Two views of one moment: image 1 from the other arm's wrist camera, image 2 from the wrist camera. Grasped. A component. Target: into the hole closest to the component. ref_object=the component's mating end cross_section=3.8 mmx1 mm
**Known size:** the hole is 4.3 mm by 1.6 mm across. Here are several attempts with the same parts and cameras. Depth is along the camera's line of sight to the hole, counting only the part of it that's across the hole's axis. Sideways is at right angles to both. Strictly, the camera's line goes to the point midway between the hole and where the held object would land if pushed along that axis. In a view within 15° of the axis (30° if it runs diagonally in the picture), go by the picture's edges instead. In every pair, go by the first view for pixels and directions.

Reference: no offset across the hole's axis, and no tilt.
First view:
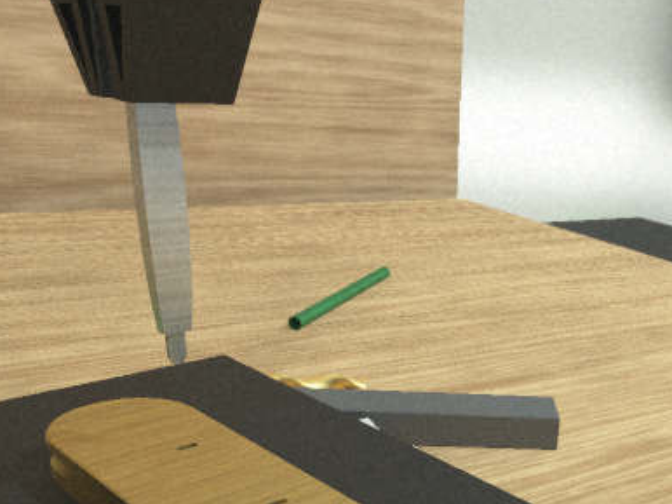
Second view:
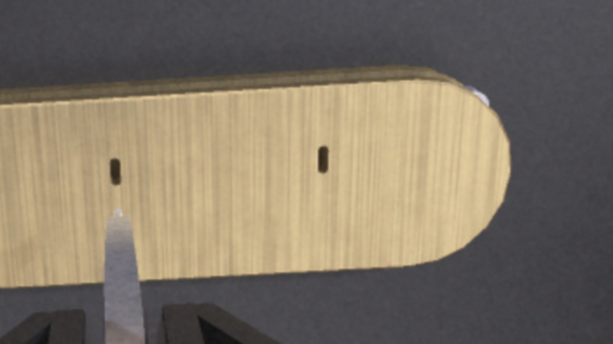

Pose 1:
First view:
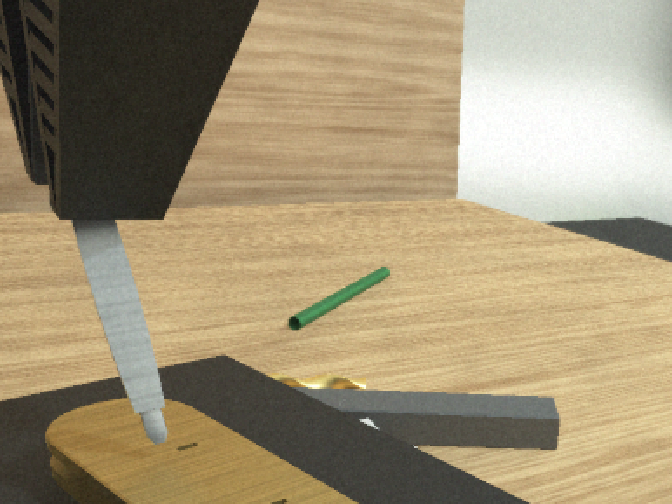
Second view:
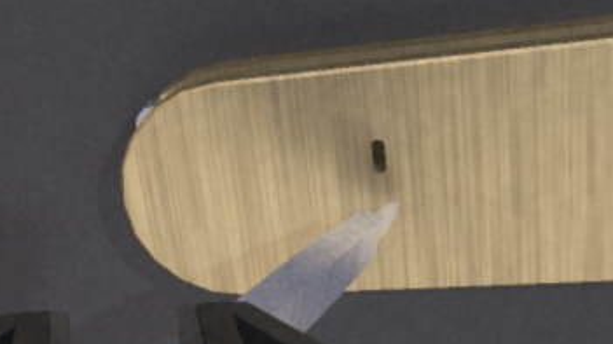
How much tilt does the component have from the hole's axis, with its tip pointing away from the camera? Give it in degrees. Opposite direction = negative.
-24.6

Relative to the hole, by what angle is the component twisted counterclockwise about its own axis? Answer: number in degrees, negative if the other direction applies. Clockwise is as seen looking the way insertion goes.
-18.0

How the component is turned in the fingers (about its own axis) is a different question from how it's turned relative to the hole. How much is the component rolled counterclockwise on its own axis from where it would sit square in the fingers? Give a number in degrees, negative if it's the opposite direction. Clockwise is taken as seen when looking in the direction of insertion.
-9.0
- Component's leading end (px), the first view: [160, 443]
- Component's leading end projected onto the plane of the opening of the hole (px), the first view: [161, 457]

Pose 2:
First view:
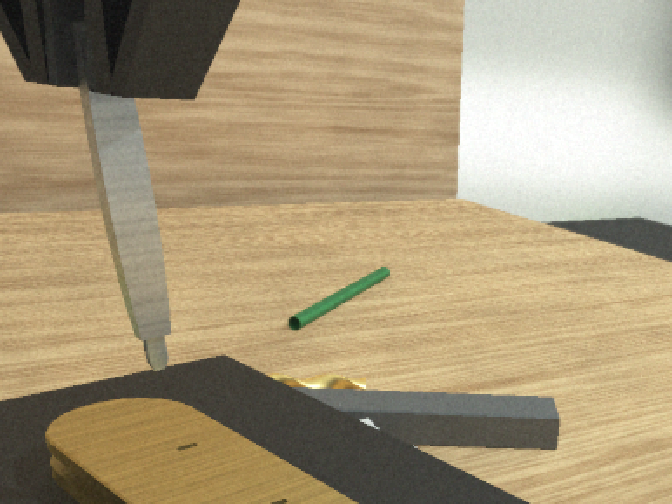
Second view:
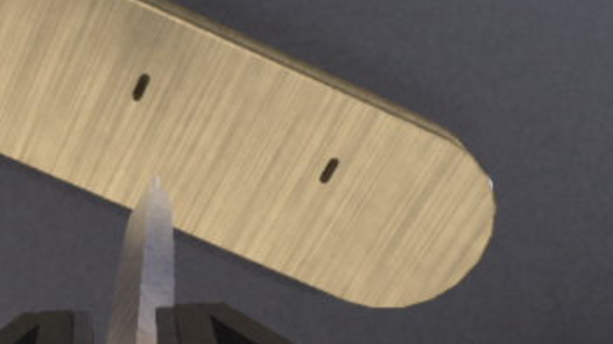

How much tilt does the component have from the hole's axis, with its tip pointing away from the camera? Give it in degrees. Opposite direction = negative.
1.5

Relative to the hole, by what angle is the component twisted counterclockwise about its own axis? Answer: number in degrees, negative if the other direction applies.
-2.5

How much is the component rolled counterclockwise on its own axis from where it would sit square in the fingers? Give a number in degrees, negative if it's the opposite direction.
-29.6
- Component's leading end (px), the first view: [159, 369]
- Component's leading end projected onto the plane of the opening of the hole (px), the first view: [170, 461]

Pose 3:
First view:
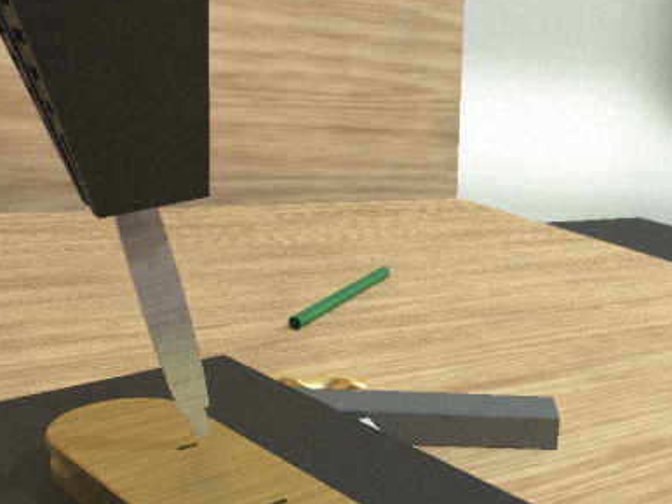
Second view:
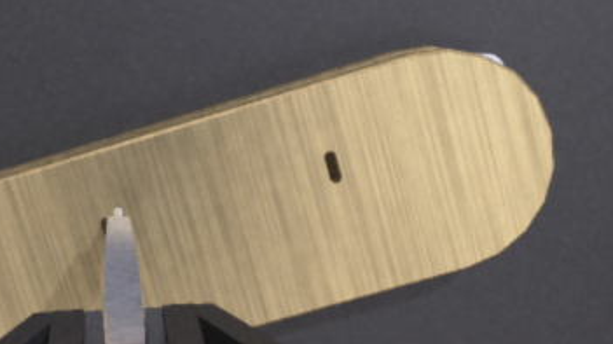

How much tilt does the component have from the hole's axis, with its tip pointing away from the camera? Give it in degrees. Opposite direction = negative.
4.2

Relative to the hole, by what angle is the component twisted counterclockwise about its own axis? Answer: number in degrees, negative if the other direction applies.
-15.2

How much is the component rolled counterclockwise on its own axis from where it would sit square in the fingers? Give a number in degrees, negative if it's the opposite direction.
-1.1
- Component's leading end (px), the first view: [202, 436]
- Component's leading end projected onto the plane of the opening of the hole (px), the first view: [203, 446]

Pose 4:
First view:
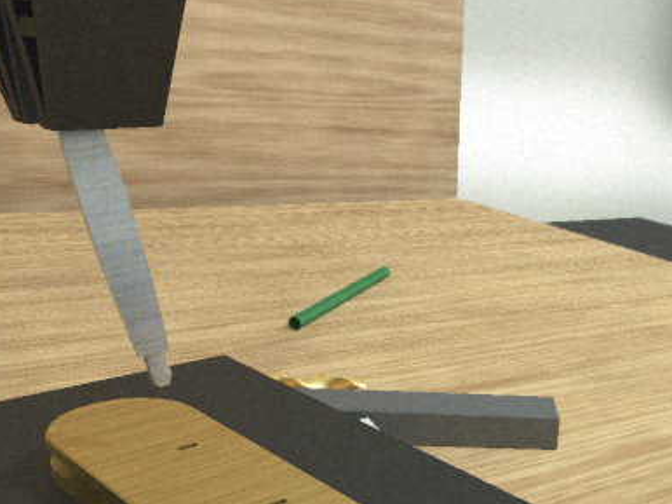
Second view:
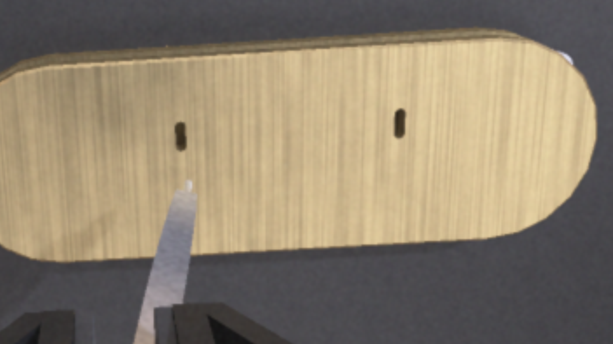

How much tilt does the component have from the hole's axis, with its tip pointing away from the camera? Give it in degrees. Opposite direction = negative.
-6.7

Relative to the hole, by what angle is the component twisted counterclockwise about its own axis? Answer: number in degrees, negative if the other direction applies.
-12.6

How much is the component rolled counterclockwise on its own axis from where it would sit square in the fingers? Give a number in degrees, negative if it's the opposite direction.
-11.9
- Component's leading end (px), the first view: [164, 385]
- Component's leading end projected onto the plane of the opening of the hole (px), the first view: [171, 450]

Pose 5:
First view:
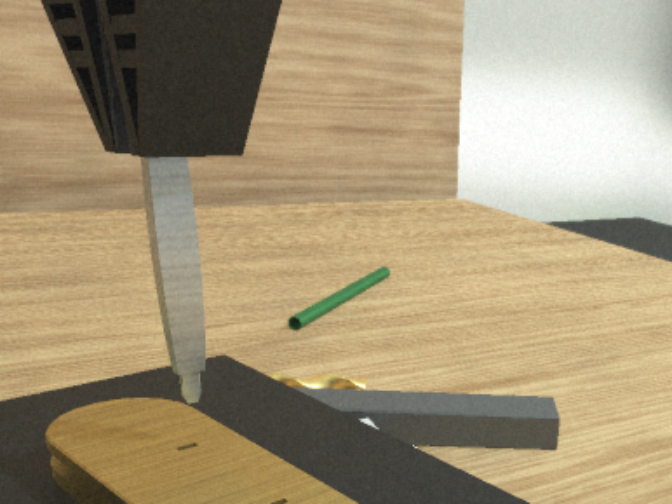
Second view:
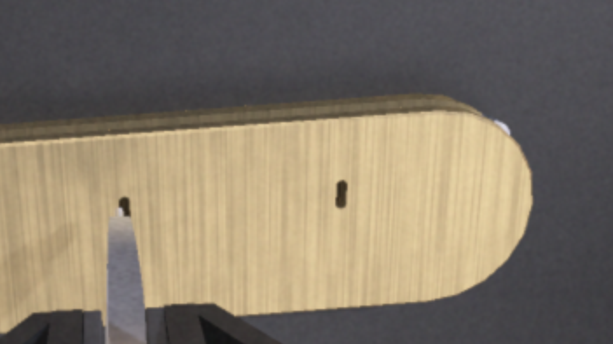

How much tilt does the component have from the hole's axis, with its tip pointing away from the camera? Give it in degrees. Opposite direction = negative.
-2.8

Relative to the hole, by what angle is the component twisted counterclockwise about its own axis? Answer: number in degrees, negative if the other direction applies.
-4.1

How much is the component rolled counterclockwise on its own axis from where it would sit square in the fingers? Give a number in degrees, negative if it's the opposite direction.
-4.1
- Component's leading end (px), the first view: [193, 402]
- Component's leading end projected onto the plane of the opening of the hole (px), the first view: [196, 440]
